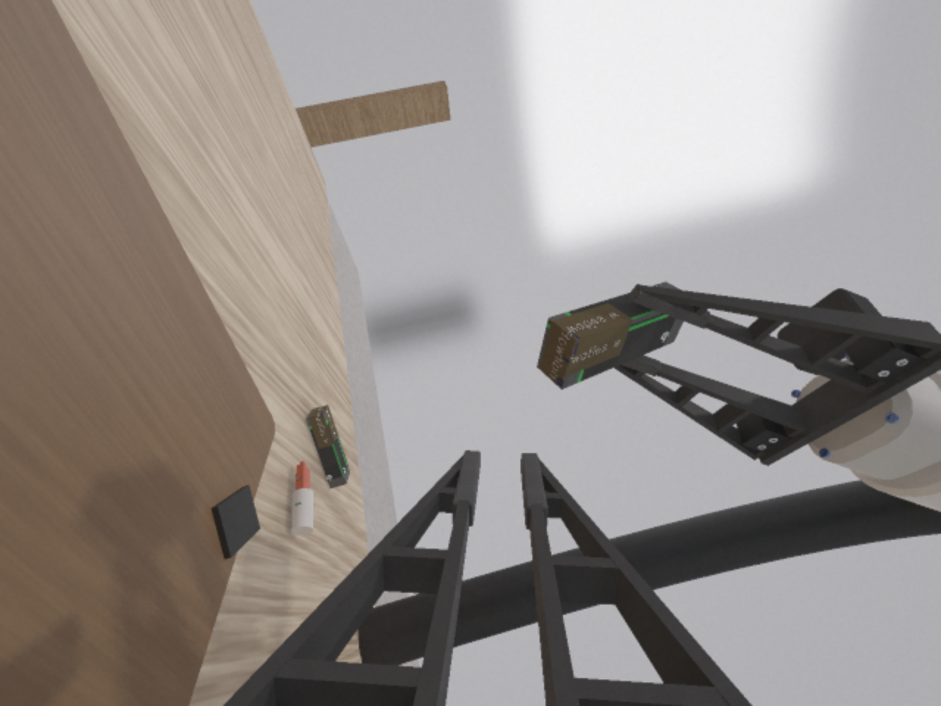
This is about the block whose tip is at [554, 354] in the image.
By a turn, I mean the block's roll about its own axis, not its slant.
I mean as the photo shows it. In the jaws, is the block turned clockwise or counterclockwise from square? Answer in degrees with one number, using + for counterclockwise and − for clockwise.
16
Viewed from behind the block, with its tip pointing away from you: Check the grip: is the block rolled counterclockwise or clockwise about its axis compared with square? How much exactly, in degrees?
clockwise, 16°
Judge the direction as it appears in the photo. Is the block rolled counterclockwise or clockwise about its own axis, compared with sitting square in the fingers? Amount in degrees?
counterclockwise, 16°
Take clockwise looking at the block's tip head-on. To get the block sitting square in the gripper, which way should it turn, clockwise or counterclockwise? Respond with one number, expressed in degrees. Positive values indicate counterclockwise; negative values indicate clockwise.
-16
